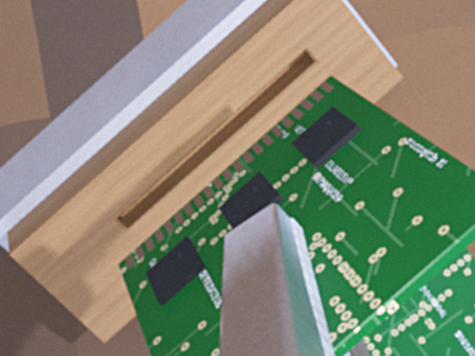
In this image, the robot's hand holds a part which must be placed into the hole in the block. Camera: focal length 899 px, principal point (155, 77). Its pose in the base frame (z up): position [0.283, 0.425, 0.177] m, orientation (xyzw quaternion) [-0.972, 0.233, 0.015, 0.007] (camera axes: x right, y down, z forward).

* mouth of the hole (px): (216, 140)
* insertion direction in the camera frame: [-0.20, -0.25, 0.95]
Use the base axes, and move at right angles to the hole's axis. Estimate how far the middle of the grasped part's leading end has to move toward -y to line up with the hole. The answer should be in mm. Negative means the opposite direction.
4
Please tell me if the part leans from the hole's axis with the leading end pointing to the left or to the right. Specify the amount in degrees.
0 degrees
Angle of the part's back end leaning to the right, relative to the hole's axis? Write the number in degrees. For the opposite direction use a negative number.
0
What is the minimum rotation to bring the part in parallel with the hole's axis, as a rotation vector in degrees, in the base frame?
[-1, 0, 0]
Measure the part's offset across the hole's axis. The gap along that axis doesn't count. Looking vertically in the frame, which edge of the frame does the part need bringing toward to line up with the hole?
The bottom edge
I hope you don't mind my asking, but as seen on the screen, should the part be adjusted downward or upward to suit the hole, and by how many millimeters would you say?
Downward, 2 mm
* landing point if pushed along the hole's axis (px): (193, 130)
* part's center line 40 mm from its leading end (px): (325, 300)
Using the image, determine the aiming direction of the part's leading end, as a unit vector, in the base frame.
[-0.09, 0.34, -0.94]
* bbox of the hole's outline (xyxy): [117, 50, 316, 230]
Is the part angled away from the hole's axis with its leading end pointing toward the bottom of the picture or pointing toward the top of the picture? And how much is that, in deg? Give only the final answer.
up, 1 degree
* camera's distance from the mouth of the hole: 16.2 cm
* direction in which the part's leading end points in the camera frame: [-0.20, -0.26, 0.94]
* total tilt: 1 degree
